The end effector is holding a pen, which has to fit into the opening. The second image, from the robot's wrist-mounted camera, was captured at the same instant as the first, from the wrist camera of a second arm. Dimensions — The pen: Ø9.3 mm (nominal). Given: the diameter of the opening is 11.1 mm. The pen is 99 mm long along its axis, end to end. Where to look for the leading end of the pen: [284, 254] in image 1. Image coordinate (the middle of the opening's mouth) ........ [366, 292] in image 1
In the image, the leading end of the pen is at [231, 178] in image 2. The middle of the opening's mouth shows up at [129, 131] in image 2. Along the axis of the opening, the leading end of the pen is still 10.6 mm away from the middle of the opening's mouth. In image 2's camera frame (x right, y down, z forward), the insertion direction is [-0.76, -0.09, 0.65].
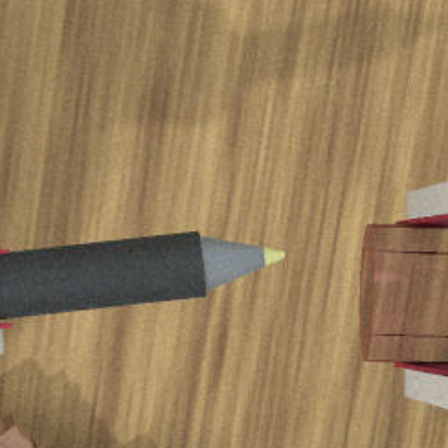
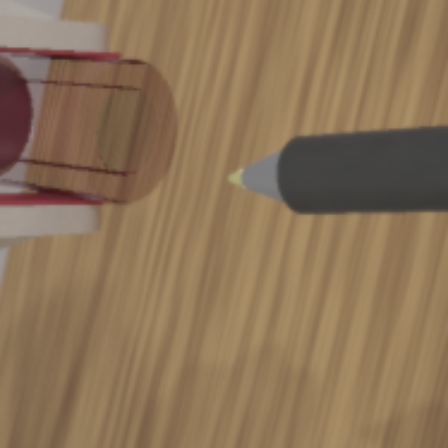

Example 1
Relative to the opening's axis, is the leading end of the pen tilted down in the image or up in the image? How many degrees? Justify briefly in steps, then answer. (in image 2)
Leading end at [231, 178]
20 mm back along its center line: [360, 172]
If it were straight, that would be at [368, 195]
The difference has a component of 22.5 px up in the image
At about 8.81 px/mm, that's 22.5 / 8.81 = 2.6 mm
Its tail end leans asin(2.6 / 20) = 7° that way, so its leading end points down in the image
Answer: Down, 7°
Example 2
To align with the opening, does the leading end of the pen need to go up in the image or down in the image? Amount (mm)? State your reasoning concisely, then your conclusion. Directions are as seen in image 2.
Leading end at [231, 178], opening at [129, 131]
Gap along the axis ≈ 10.6 mm
Pushed straight in, it lands at [166, 170]
Its miss has a component of 34.0 px down in the image
Scale that way ≈ 7.91 px/mm
Offset = 34.0 / 7.91 = 4.3 mm
Answer: Up, 4.3 mm
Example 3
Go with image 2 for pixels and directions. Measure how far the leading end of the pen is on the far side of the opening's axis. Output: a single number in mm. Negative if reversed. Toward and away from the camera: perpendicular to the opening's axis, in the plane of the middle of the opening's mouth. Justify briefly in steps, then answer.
Image 2: leading end at [231, 178], opening at [129, 131]
Image 1: leading end at [284, 254], opening at [366, 292]
Let g be the gap along the axis, d the offset away from image 2's camera, and s the offset downward in image 2
s ≈ 4.3 mm
In image 2 it looks 13.0 mm out along the axis: 0.73 g + 0.68 d - 0.01 s = 13.0
In image 1 it looks 11.3 mm out along the axis: 0.99 g + 0.1 d - 0.01 s = 11.3
Solving: g = 10.7 mm, d = 7.7 mm
Answer: 7.7
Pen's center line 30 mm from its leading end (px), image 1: [70, 278]
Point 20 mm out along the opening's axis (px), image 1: [213, 288]
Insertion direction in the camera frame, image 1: [1.00, 0.02, -0.10]
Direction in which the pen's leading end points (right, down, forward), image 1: [0.99, -0.11, -0.01]
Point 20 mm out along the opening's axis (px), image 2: [257, 145]
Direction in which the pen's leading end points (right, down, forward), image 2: [-0.70, 0.05, 0.71]
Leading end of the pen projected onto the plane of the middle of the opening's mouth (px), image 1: [361, 256]
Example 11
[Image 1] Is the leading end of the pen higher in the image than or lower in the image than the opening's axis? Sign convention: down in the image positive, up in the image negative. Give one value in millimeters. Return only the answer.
-4.9
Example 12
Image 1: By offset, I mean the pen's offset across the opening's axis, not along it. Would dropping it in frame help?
Yes
